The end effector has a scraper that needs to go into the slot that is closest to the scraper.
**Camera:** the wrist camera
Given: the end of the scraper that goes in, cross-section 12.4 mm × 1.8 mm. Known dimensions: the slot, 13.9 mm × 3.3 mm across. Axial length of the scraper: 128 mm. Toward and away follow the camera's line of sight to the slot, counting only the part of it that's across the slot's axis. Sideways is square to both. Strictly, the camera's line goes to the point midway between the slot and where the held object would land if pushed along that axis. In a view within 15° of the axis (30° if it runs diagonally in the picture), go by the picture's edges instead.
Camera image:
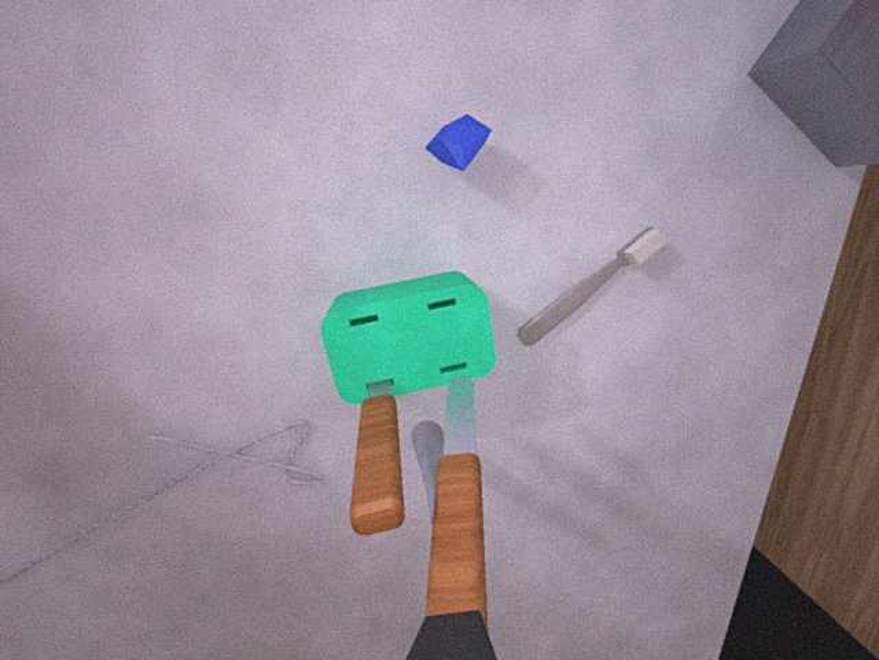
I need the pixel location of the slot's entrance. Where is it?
(453, 368)
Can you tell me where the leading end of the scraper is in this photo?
(461, 376)
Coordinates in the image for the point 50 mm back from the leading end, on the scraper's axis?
(459, 451)
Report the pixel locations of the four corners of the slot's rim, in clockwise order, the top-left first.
(440, 368), (466, 362), (467, 368), (441, 374)
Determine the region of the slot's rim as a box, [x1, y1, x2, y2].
[440, 362, 467, 374]
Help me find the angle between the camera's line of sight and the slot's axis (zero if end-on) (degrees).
24°
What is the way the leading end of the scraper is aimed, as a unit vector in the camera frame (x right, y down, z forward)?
[0.06, -0.48, 0.88]
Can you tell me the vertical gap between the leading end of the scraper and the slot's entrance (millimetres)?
11.1 mm
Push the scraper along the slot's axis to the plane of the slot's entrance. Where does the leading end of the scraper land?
(457, 368)
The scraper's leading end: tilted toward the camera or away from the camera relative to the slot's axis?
toward
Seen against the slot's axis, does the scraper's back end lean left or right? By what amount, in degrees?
left, 15°
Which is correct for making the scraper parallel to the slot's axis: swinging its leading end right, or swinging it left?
left
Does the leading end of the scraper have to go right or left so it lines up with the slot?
left
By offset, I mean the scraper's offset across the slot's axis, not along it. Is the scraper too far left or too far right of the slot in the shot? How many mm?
Right, 1.7 mm
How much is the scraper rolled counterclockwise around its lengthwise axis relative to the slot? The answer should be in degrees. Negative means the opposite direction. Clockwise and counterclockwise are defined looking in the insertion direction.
+2
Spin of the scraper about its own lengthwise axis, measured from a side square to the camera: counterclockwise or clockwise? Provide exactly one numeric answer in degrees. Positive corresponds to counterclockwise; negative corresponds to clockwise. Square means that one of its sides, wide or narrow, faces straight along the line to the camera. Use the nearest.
+11
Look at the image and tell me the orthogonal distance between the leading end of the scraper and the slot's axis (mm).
1.8 mm
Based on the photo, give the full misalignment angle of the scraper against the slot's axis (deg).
16°
